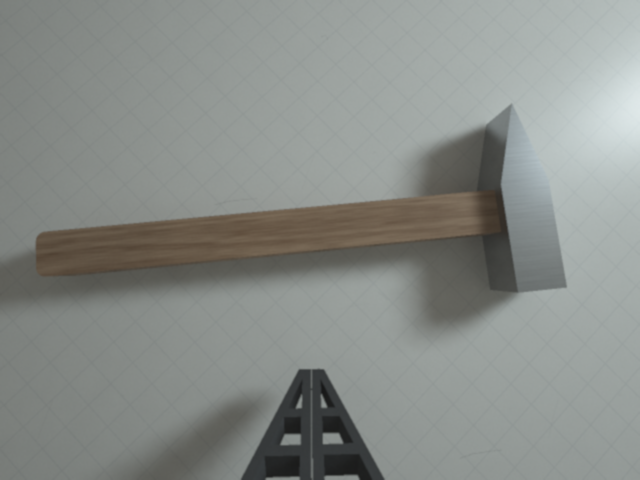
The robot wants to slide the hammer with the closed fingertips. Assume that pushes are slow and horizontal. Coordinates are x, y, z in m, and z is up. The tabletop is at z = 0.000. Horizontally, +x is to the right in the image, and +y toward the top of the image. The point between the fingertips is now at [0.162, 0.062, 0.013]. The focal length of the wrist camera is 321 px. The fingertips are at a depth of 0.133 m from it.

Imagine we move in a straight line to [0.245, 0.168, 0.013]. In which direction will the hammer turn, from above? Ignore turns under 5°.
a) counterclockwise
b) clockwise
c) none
b

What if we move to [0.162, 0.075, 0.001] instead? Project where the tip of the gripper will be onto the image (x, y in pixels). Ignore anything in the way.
[311, 337]

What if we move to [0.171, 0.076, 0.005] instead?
[331, 335]

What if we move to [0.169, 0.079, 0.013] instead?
[327, 332]
